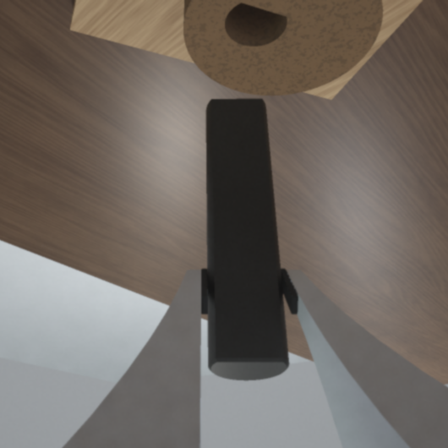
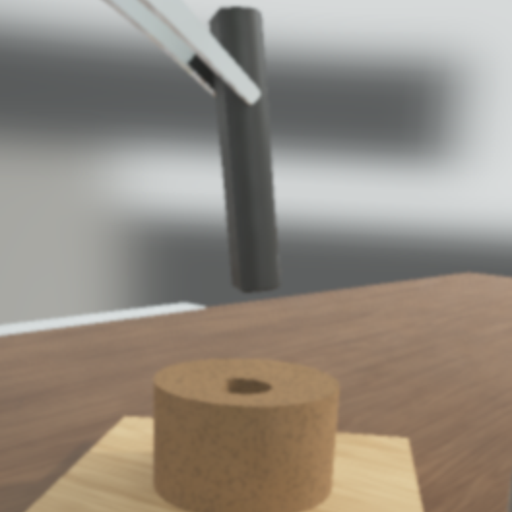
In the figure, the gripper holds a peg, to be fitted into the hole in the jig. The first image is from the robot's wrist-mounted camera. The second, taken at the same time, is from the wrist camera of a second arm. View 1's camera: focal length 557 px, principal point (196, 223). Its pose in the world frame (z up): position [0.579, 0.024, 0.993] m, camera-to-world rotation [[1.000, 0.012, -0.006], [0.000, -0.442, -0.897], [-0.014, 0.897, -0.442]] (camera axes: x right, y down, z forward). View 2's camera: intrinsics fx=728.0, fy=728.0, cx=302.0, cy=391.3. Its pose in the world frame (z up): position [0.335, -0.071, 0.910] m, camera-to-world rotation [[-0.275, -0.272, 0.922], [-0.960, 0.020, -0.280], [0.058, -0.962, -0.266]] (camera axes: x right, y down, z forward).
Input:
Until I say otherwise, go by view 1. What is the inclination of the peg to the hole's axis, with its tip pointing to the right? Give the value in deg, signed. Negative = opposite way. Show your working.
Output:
Tip at (235, 109)
50 mm back along its center line: (242, 235)
If it were straight, that would be at (238, 245)
The difference has a component of 3.9 px to the right
At about 3.42 px/mm, that's 3.9 / 3.42 = 1.1 mm
Its back end leans asin(1.1 / 50) = 1° that way, so its tip points to the left
Final answer: -1
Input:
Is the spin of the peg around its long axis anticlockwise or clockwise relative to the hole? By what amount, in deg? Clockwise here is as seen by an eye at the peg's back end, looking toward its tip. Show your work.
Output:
Across its tip, its midline runs from (208, 109) to (263, 109)
Matched to the hole, that would run from (210, 102) to (261, 116)
So it's rolled about 21° anticlockwise
Final answer: Anticlockwise, 21 deg
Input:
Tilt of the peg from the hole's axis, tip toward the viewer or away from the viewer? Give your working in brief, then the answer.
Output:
Tip at (235, 109)
50 mm back along its center line: (242, 235)
If it were straight, that would be at (238, 245)
The difference has a component of 8.4 px toward the viewer
At about 1.41 px/mm, that's 8.4 / 1.41 = 6.0 mm
Its back end leans asin(6.0 / 50) = 7° that way, so its tip points away from the viewer
Final answer: Away
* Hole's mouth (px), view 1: (255, 23)
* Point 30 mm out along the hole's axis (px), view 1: (258, 88)
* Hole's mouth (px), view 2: (242, 386)
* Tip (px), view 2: (252, 288)
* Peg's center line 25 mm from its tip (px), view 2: (246, 216)
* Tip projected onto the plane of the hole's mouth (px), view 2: (248, 391)
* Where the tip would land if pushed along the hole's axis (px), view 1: (234, 25)
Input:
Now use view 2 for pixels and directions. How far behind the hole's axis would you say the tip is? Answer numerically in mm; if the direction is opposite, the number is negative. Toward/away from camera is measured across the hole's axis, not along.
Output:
-7.6
